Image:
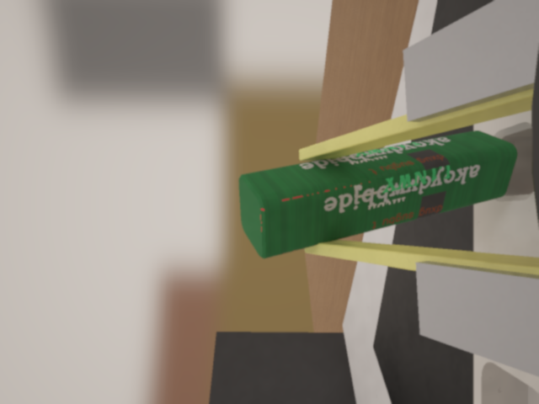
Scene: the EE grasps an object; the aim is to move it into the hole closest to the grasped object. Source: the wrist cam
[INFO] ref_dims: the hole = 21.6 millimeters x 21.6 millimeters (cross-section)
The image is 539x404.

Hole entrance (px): [510, 163]
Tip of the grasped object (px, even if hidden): [488, 163]
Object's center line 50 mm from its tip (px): [363, 191]
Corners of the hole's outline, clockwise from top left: [492, 138], [532, 125], [532, 193], [492, 196]
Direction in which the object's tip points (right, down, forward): [0.93, -0.20, 0.31]
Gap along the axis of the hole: 7.5 mm
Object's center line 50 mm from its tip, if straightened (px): [343, 161]
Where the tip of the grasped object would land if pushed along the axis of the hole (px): [510, 163]
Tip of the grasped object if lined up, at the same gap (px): [489, 163]
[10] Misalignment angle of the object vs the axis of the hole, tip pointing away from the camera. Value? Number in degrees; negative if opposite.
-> 18
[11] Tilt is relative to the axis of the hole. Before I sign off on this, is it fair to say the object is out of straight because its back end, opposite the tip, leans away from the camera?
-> No
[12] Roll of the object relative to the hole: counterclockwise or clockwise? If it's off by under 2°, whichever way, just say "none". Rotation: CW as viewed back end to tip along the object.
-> Clockwise
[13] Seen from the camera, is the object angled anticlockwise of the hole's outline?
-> No
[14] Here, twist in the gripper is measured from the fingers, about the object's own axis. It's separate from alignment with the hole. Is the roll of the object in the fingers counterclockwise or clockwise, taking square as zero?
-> Clockwise
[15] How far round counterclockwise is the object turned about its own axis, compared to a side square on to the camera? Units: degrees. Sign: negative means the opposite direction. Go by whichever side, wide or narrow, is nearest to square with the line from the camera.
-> -33
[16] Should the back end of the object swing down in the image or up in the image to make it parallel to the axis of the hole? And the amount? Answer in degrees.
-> Up, 10°
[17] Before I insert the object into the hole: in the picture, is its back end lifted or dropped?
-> Dropped
